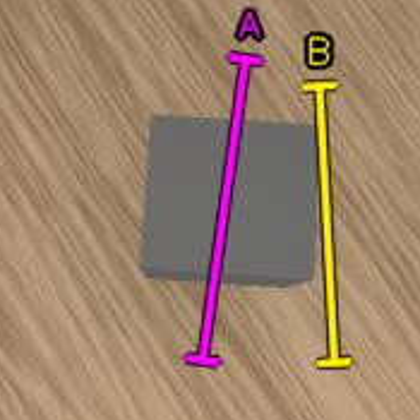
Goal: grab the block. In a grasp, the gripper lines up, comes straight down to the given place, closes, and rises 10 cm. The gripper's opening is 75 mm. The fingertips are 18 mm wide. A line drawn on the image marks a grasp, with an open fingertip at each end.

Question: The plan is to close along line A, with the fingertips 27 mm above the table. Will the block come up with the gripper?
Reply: Yes
